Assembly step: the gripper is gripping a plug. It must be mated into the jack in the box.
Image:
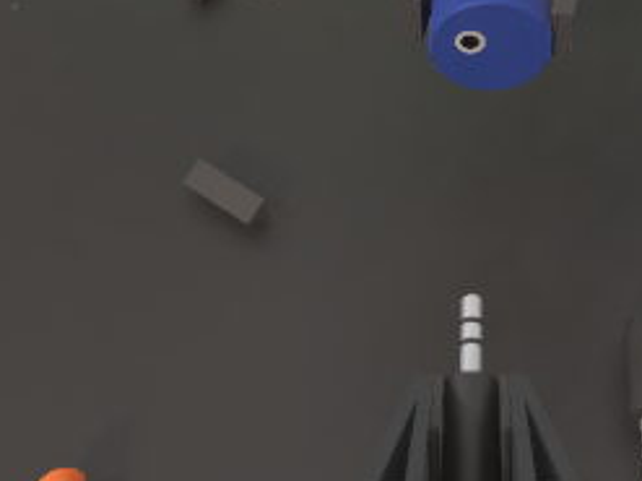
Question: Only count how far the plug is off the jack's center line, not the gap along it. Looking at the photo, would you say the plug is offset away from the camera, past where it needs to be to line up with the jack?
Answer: Yes
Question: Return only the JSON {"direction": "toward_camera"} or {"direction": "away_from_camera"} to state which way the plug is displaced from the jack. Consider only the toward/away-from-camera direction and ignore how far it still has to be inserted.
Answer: {"direction": "away_from_camera"}
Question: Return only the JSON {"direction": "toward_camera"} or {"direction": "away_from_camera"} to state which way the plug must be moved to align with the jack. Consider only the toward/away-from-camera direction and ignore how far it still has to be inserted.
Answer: {"direction": "toward_camera"}
